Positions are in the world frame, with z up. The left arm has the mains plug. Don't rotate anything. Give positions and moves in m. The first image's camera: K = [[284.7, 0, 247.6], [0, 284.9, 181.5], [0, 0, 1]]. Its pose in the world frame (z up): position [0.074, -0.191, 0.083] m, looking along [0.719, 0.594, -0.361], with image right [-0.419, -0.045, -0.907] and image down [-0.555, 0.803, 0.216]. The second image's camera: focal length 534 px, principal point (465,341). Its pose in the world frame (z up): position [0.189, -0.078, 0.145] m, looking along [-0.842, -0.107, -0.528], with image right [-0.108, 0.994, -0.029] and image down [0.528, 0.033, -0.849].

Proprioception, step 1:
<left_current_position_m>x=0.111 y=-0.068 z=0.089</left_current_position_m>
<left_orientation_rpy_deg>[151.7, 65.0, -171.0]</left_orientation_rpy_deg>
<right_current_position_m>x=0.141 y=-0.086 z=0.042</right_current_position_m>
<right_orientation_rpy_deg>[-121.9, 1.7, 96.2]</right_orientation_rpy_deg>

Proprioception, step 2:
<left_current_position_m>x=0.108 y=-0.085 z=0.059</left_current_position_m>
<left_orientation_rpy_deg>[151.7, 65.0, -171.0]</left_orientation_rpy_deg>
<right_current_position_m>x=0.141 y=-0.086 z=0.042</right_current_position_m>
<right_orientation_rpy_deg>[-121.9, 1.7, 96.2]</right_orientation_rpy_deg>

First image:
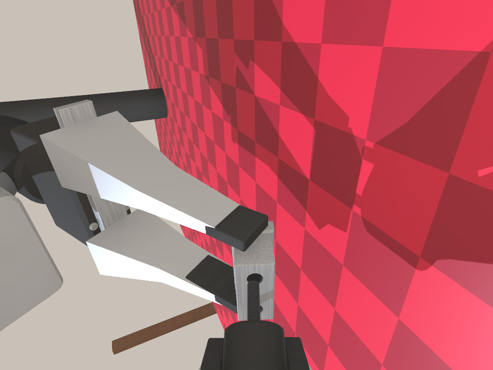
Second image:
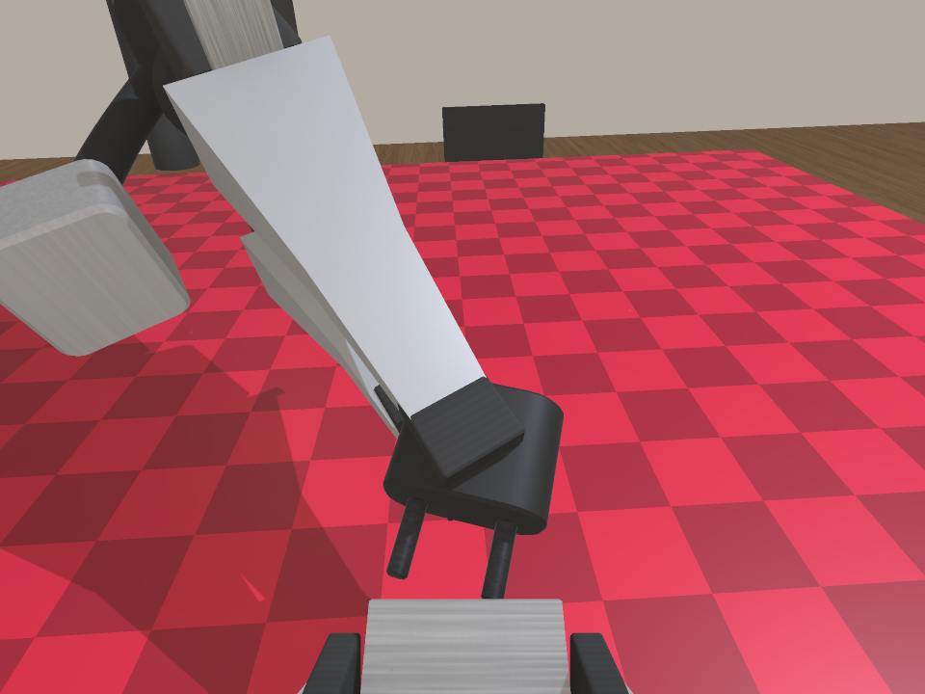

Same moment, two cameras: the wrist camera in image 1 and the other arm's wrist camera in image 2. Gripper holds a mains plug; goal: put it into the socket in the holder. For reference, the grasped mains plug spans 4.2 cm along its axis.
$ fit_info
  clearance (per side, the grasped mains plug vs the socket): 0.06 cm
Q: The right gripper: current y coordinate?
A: -0.086
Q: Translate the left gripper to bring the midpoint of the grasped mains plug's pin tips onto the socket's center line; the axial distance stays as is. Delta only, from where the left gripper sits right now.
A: x=-0.001 y=0.004 z=-0.001
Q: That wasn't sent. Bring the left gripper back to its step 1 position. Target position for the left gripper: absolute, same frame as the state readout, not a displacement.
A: x=0.111 y=-0.068 z=0.089
